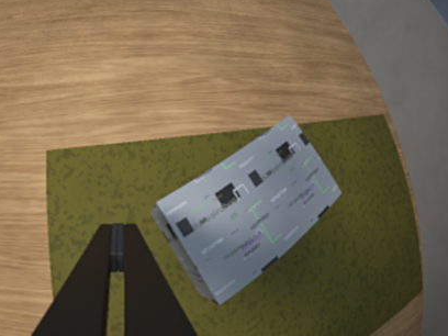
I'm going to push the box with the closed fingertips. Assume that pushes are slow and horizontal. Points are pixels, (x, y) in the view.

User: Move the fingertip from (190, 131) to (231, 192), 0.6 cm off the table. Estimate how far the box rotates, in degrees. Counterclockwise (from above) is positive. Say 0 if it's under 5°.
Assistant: 0
